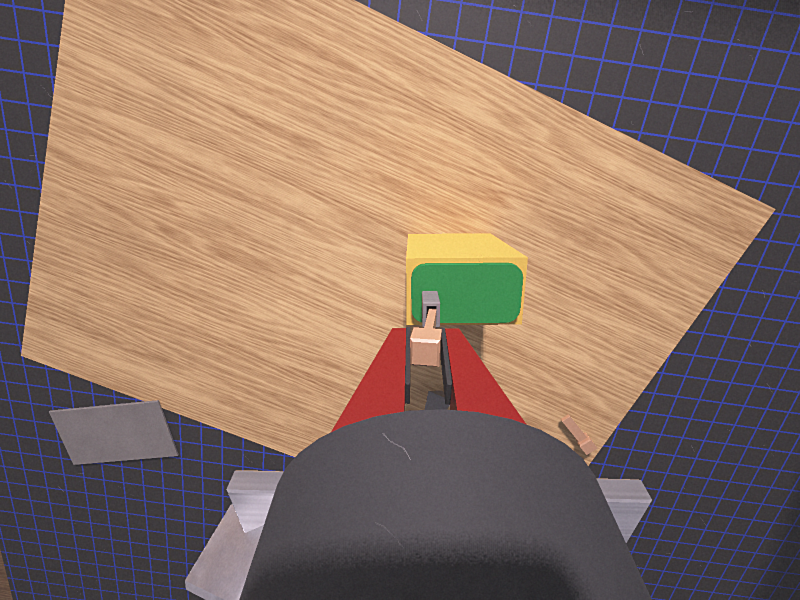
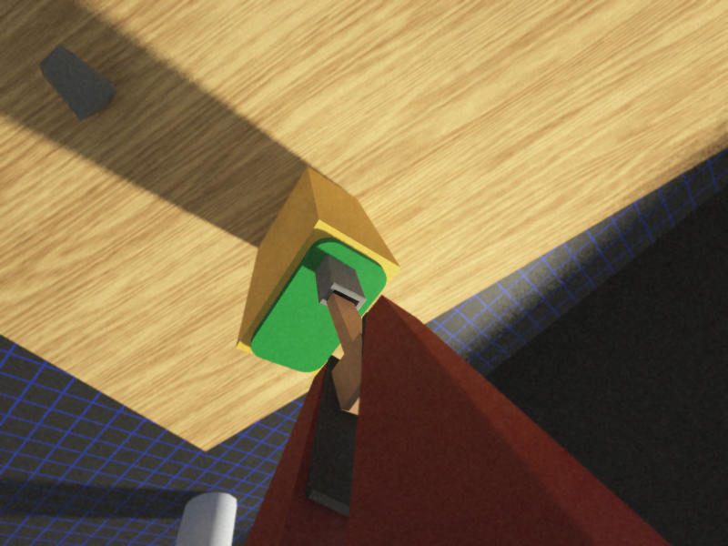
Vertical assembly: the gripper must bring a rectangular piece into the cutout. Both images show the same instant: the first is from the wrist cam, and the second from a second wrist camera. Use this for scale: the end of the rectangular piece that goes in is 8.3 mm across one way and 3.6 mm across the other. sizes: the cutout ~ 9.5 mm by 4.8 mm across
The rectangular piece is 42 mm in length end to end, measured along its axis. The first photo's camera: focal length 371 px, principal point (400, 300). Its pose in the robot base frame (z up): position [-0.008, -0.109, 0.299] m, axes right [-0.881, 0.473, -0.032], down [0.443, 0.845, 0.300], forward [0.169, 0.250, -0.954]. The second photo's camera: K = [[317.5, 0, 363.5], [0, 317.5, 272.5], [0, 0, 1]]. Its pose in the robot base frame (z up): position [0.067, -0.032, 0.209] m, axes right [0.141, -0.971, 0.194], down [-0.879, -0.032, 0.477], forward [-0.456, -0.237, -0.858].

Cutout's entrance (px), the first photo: (431, 315)
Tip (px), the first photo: (432, 317)
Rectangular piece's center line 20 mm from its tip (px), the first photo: (429, 332)
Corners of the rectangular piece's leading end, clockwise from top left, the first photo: (429, 308), (436, 309), (435, 325), (428, 324)
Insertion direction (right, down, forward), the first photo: [0.03, -0.30, 0.95]
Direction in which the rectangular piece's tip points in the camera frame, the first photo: [0.16, -0.30, 0.94]
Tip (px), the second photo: (340, 302)
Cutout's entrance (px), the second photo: (342, 301)
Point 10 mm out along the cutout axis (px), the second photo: (347, 320)
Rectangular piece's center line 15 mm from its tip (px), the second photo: (350, 327)
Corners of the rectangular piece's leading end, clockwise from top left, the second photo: (332, 292), (353, 303), (347, 312), (326, 301)
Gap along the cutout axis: 0 mm
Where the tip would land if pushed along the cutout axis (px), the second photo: (340, 301)
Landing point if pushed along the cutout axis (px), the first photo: (432, 316)
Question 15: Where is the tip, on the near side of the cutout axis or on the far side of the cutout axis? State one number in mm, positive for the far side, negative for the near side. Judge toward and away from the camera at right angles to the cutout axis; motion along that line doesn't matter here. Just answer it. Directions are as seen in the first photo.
1
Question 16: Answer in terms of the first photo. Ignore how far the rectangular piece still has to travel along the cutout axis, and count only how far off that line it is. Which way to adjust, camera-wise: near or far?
Near.
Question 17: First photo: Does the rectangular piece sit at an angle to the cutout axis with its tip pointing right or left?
Right
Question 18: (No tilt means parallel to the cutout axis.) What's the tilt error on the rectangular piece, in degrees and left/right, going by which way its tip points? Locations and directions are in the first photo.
7° right
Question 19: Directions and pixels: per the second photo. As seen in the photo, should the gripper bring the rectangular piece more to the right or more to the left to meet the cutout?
It should bring it more to the right.
